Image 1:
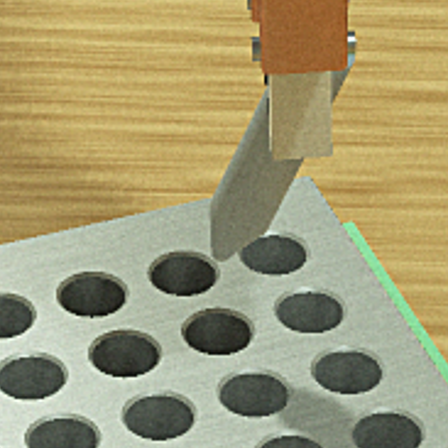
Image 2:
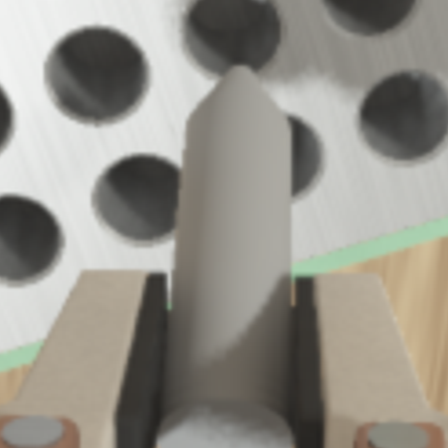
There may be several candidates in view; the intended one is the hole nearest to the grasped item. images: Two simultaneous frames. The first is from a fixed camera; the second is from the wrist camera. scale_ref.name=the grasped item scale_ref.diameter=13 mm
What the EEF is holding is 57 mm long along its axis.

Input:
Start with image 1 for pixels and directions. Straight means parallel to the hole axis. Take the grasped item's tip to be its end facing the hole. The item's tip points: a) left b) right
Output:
a
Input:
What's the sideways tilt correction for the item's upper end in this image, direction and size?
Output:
Left, 20.0°
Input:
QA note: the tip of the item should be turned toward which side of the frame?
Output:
Right
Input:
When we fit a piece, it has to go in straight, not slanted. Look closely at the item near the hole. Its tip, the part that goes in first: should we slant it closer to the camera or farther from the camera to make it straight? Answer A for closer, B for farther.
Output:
A
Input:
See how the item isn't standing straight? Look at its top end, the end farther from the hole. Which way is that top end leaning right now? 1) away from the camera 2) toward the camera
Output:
2
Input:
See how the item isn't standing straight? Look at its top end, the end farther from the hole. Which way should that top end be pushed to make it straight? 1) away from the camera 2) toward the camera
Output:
1
